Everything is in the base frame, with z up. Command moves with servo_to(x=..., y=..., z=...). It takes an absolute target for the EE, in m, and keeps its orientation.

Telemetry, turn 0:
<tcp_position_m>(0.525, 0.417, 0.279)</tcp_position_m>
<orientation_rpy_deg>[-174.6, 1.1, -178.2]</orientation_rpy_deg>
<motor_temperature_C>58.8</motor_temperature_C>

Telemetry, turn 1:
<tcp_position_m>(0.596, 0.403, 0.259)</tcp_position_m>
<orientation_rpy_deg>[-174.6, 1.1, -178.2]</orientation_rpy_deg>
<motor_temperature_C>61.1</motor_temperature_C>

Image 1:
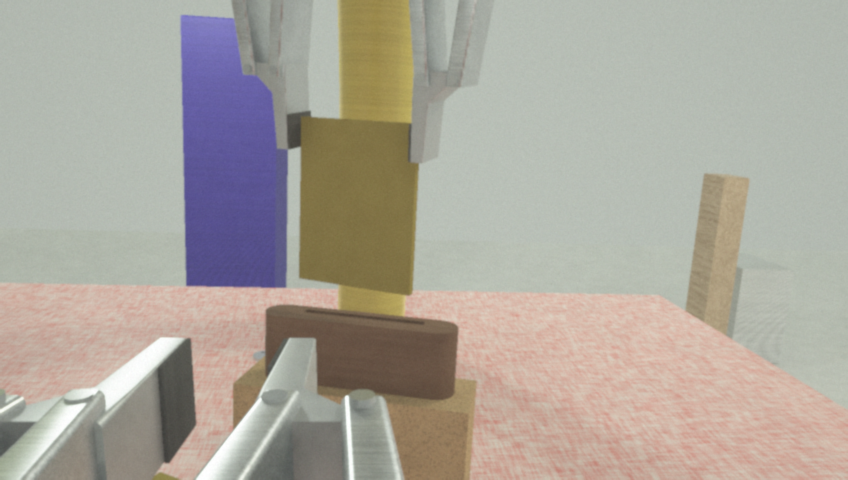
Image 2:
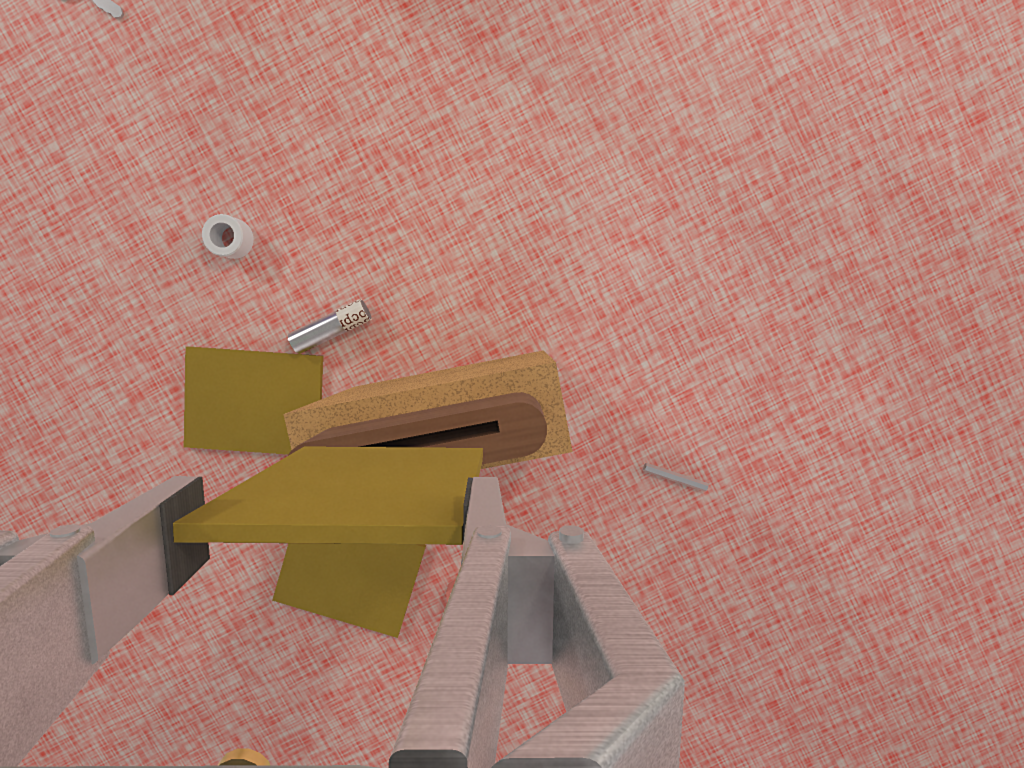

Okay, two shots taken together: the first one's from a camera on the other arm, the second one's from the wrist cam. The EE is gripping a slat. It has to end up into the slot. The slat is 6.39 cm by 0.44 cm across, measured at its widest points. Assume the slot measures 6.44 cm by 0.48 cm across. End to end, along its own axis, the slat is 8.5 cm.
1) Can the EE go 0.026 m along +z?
servo_to(x=0.596, y=0.403, z=0.285)
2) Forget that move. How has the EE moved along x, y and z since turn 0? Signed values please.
(0.071, -0.014, -0.020)
